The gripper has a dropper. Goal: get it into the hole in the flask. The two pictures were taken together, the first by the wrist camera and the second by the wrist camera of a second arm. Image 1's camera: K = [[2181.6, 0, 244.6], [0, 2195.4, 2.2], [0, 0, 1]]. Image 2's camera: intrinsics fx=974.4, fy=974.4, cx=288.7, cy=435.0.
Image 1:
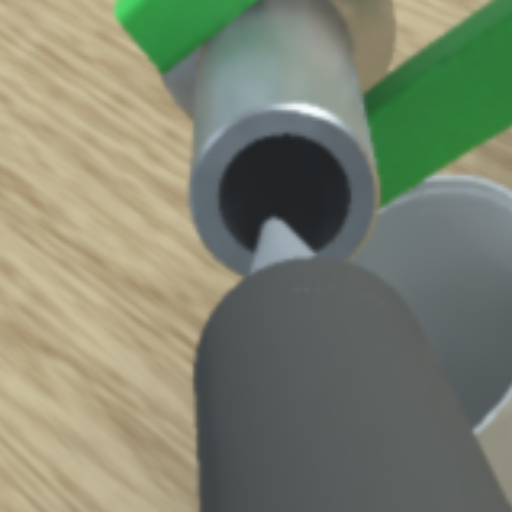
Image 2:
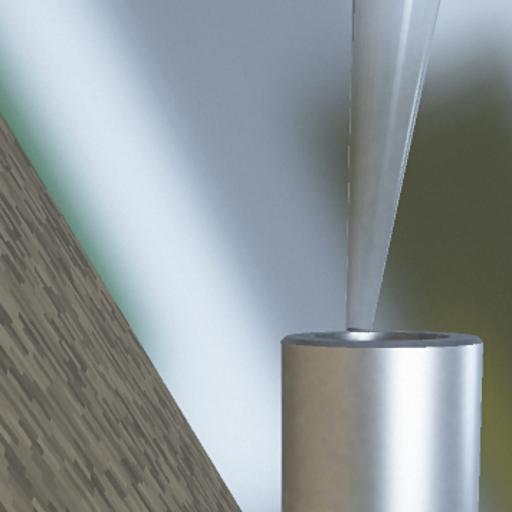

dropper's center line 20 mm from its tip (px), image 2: [387, 73]
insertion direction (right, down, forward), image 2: [0.00, 0.99, 0.16]
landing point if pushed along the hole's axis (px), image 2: [358, 334]
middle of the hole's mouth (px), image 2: [381, 336]
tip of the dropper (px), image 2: [358, 330]
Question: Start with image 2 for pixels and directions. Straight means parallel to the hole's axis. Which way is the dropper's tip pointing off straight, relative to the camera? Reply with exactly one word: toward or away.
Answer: away
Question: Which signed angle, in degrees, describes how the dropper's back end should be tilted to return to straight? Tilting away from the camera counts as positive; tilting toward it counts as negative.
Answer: +7°
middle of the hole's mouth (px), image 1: [284, 197]
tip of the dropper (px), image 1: [274, 231]
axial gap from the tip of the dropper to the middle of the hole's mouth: 0.3 mm
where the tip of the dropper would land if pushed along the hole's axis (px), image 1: [274, 230]
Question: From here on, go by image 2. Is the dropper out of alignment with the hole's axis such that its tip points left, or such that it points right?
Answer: left
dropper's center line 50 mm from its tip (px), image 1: [314, 384]
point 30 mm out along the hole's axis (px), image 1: [293, 334]
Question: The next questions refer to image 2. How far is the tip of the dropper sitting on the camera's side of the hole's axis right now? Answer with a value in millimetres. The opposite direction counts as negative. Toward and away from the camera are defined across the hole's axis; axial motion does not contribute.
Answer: -2.3
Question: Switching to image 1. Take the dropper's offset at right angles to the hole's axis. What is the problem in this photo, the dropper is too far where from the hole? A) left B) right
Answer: A
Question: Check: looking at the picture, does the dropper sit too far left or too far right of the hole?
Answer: Too far left
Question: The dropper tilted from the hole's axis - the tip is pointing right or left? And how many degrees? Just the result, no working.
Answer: left, 2 deg
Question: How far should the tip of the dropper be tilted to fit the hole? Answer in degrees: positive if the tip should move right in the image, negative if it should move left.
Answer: +2°
